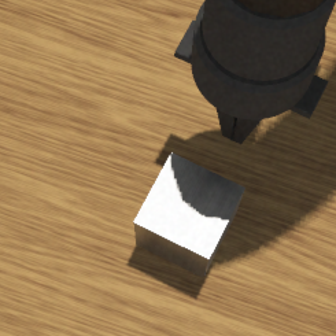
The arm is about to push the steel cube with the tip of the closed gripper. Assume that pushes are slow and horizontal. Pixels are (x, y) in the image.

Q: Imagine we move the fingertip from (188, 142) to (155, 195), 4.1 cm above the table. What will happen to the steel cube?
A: It slides, and turns counterclockwise by about 30° (seen from above).
